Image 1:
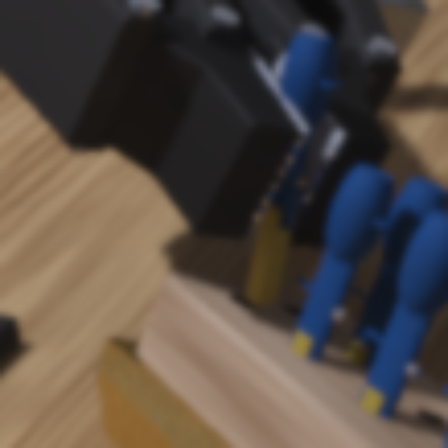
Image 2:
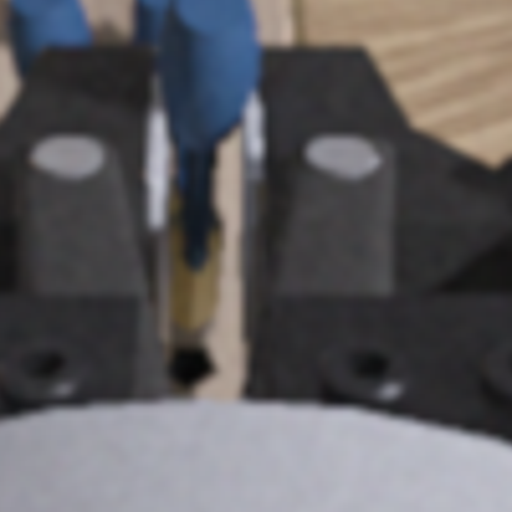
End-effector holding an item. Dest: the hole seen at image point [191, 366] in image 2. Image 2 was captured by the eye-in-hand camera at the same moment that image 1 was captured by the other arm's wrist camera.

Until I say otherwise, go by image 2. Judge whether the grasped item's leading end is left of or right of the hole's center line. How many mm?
0.6 mm right

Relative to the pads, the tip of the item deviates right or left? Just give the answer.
Left

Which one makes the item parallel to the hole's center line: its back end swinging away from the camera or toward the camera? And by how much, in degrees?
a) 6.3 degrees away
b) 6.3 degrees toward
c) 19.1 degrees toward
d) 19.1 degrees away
a

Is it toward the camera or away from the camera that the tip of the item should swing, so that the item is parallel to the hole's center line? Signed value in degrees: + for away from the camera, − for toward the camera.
-6.3

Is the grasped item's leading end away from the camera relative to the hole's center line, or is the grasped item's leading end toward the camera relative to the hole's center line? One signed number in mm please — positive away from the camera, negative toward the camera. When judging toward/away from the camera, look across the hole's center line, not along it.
4.4

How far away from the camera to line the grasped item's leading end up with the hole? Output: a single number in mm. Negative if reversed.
-4.4

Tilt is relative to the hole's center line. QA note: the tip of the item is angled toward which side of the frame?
Left

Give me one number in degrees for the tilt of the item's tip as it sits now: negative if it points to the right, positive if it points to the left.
+5.9°
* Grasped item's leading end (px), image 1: (259, 302)
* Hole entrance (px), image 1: (242, 302)
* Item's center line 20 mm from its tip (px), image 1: (284, 184)
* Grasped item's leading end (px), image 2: (190, 314)
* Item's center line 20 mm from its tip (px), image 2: (199, 192)
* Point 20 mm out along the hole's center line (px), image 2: (172, 229)
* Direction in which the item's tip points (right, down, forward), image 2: [-0.04, 0.69, 0.73]
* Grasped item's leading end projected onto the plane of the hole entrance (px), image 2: (192, 327)
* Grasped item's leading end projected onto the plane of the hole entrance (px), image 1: (255, 313)

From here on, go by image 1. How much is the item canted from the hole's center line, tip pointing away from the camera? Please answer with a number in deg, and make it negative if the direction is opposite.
-0.3

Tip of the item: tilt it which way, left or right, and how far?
8.6° to the left

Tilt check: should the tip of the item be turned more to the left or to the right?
left
